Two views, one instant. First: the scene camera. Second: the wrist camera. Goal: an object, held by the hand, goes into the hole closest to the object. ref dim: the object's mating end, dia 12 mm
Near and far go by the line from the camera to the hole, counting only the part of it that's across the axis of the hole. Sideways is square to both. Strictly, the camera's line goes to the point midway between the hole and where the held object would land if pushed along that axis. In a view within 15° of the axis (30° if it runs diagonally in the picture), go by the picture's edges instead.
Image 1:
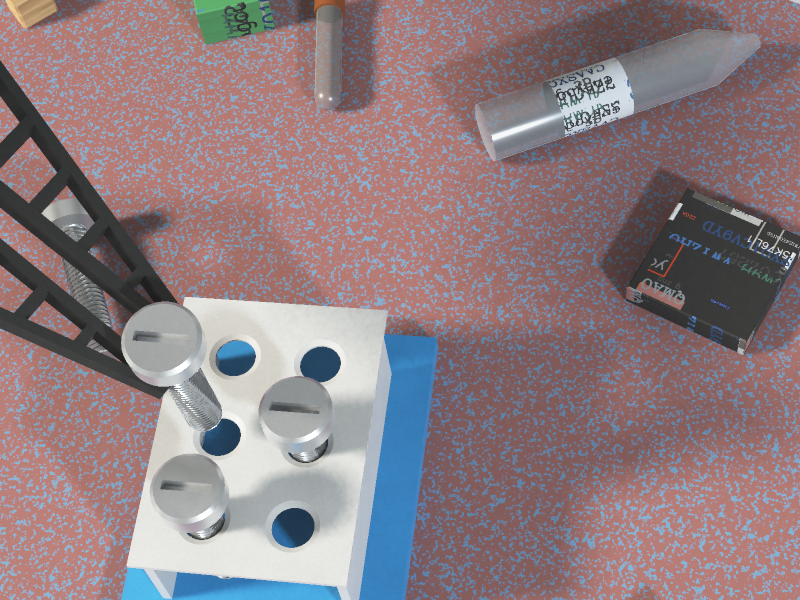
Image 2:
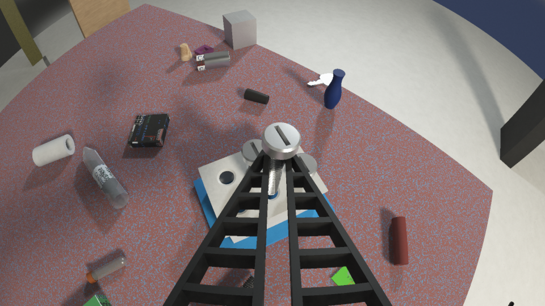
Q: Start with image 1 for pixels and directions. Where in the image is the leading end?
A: (204, 414)
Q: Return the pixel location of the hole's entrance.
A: (219, 435)
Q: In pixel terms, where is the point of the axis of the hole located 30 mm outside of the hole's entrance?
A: (200, 394)
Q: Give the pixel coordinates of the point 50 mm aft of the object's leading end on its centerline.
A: (172, 357)
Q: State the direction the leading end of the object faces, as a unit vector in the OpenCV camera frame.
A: [0.07, 0.39, 0.92]
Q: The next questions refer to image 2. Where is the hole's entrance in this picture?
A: (269, 191)
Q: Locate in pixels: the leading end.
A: (270, 188)
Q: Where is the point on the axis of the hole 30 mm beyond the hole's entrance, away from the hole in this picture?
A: (270, 175)
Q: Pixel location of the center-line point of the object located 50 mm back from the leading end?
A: (278, 151)
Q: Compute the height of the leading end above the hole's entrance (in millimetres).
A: 12.6 mm
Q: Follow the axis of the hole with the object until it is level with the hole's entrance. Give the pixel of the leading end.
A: (269, 194)
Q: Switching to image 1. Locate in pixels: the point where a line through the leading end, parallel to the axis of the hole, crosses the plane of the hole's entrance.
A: (212, 431)
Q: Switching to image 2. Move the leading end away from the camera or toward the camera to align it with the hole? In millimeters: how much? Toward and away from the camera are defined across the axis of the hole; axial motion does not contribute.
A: away, 3.0 mm
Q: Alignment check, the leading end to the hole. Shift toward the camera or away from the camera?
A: away
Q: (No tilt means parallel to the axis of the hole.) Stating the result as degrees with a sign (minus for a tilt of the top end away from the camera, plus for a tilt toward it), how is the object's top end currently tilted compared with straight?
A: -5°
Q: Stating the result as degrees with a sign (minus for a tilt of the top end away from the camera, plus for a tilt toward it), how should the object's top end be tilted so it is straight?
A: +5°
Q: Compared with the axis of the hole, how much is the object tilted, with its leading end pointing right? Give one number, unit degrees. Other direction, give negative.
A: -5
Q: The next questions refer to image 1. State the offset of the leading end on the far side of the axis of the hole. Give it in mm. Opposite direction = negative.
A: 2.5
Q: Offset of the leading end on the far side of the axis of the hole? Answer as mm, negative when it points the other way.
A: 2.5
